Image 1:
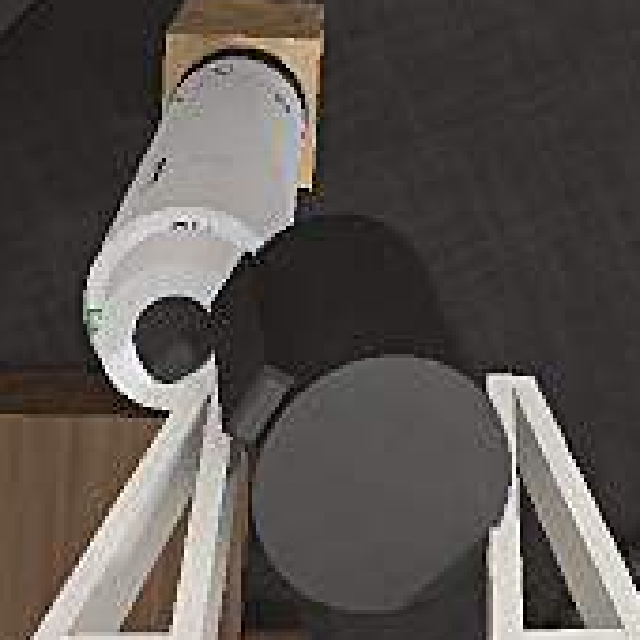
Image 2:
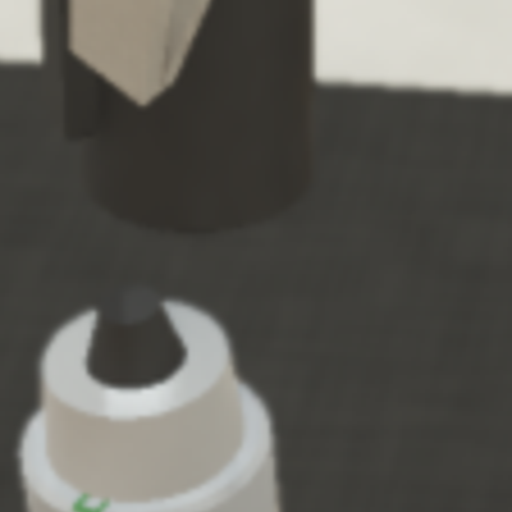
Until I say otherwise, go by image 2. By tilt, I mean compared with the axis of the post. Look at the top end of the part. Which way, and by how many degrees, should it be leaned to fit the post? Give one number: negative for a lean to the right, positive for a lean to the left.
+4.7°
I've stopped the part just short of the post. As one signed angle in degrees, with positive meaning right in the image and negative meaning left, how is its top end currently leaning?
4.7°
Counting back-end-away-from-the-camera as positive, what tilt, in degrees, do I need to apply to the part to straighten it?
-5.2 degrees
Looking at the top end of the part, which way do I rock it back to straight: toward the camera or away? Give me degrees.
Toward the camera, 5.2°
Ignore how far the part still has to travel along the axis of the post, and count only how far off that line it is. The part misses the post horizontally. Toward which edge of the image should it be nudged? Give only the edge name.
left
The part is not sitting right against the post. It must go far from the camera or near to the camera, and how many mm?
Near to the camera, by 13.1 mm.
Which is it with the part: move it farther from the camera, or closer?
Move it closer to the camera, 13.1 mm.
